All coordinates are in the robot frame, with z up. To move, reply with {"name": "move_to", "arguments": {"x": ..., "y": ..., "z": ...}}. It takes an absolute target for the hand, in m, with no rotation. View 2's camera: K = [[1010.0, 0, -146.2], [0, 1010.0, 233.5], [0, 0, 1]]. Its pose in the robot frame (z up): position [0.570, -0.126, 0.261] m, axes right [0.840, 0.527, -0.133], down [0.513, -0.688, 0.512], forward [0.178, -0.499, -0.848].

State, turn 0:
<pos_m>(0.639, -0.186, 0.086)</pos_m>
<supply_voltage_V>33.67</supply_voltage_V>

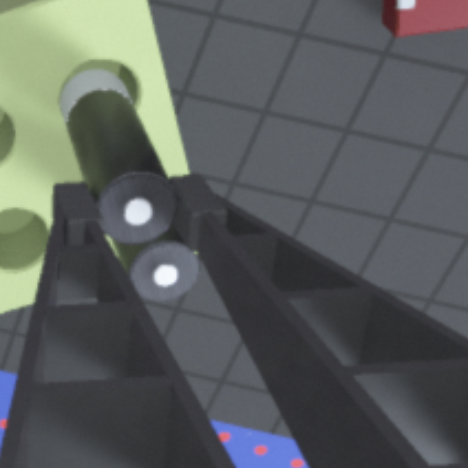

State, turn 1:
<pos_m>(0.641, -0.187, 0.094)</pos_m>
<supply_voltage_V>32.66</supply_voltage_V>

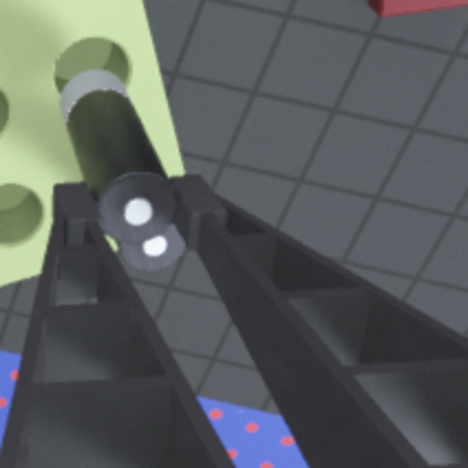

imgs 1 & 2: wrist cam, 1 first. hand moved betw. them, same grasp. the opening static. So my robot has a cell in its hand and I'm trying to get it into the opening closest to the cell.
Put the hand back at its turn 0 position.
{"name": "move_to", "arguments": {"x": 0.639, "y": -0.186, "z": 0.086}}

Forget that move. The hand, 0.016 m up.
{"name": "move_to", "arguments": {"x": 0.641, "y": -0.187, "z": 0.110}}
